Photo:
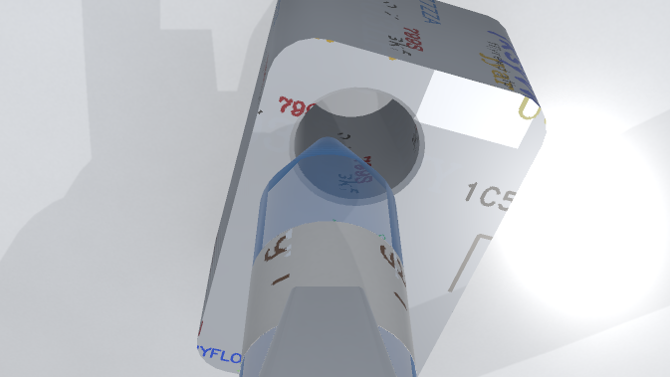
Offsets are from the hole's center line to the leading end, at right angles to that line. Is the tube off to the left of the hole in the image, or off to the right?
It's off to the left.
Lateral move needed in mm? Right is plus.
5 mm
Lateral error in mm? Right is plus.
-5 mm
